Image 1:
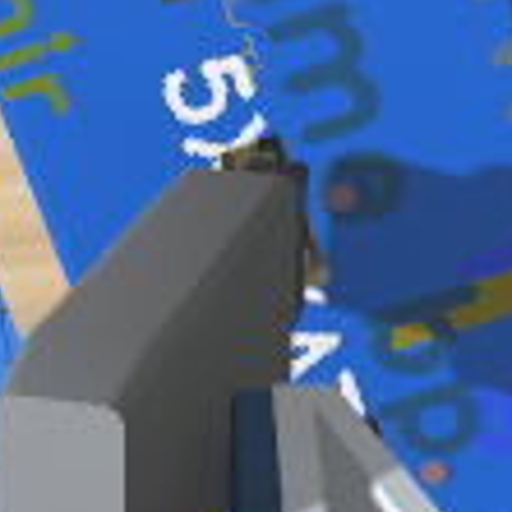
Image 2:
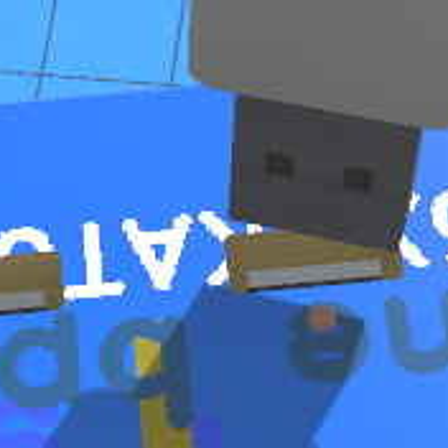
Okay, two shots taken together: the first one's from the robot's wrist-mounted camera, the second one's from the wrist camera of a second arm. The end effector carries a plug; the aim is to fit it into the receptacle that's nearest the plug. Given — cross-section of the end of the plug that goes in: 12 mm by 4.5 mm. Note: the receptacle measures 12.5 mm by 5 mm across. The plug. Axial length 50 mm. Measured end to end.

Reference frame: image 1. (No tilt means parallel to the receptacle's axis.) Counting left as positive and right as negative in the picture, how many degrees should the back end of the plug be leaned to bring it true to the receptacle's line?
-15°
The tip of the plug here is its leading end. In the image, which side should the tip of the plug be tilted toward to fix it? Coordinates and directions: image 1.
Left
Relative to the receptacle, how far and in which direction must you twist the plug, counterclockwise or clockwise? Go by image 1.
Twist it 20° counterclockwise.
